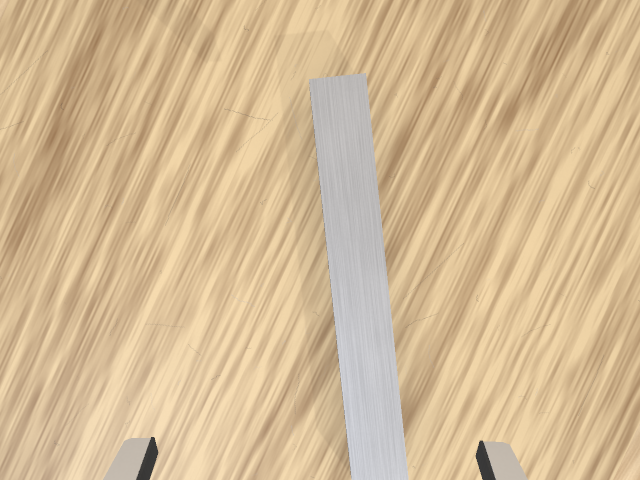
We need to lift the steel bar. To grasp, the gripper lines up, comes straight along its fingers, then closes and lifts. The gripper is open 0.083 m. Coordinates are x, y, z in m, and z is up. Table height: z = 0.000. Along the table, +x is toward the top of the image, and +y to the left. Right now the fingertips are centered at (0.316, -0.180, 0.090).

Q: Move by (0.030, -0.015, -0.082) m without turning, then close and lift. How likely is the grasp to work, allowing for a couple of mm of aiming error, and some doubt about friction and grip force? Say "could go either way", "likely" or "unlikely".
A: likely

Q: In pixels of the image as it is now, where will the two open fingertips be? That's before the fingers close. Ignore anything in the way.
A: (255, 291) and (449, 293)
